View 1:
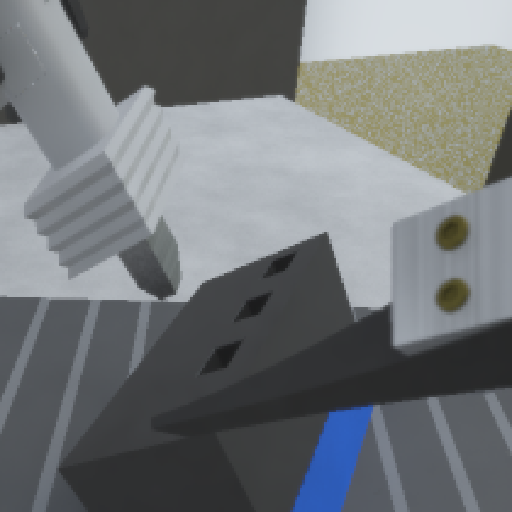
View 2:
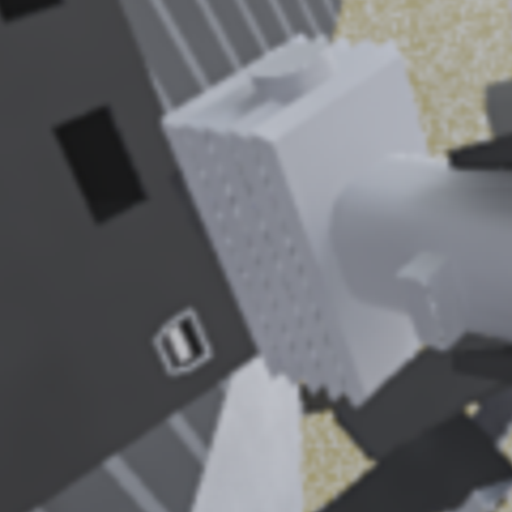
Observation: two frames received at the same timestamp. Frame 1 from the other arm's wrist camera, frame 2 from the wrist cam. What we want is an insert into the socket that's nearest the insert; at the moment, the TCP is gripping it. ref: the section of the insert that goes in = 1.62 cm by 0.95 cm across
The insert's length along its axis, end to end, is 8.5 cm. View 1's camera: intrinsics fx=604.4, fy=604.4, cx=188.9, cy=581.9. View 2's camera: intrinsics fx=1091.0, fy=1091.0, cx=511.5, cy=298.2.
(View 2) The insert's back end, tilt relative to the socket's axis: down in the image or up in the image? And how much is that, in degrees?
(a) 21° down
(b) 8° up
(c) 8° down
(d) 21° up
c

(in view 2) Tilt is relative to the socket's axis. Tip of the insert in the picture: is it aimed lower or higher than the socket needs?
higher

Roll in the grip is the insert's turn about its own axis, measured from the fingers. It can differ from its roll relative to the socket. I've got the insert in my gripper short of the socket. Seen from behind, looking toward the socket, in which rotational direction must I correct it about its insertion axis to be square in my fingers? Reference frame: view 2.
Clockwise

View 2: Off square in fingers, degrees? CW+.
-32°

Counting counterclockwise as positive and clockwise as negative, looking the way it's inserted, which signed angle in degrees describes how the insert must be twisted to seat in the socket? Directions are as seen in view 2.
-6°

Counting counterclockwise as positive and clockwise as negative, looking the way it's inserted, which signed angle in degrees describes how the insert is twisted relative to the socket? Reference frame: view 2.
6°

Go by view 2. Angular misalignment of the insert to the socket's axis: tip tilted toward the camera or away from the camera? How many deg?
3° toward
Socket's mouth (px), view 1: (220, 357)
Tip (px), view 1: (171, 289)
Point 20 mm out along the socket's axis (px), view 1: (192, 297)
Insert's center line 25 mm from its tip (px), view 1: (123, 206)
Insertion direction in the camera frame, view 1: [0.45, 0.68, 0.58]
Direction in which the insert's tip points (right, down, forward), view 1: [0.50, 0.56, 0.66]
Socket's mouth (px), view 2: (102, 165)
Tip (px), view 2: (190, 193)
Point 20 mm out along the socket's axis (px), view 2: (169, 160)
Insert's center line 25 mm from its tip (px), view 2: (301, 214)
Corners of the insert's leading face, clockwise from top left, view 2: (168, 177), (192, 161), (211, 208), (188, 224)
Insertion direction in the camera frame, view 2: [-0.77, -0.04, 0.63]
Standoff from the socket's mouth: 26 mm
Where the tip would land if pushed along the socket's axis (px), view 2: (103, 196)
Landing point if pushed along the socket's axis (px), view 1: (209, 366)

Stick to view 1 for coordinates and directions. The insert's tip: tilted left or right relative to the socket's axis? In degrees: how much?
4° right
